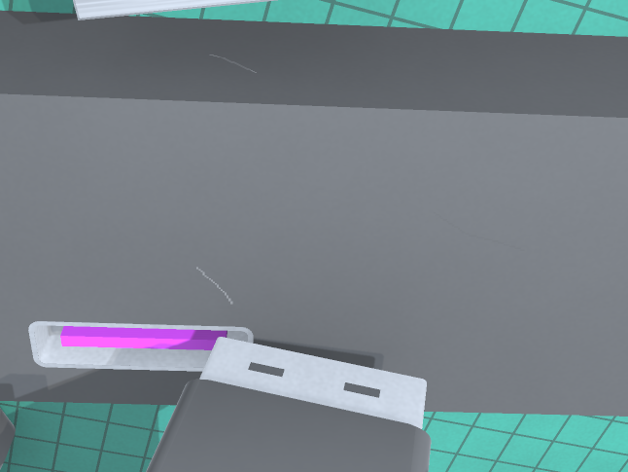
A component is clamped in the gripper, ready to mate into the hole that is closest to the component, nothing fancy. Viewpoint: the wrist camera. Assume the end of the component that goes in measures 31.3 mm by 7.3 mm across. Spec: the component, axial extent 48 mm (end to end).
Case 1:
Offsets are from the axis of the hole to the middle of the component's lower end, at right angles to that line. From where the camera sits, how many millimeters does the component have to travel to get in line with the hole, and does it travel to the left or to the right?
27 mm, to the left

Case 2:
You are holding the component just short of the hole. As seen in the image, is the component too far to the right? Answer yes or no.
Yes

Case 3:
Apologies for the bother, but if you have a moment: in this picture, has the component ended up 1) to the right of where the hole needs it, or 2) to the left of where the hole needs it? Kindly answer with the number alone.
1

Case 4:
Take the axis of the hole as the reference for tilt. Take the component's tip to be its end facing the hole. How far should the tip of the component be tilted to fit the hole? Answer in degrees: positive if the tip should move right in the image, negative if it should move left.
-13°
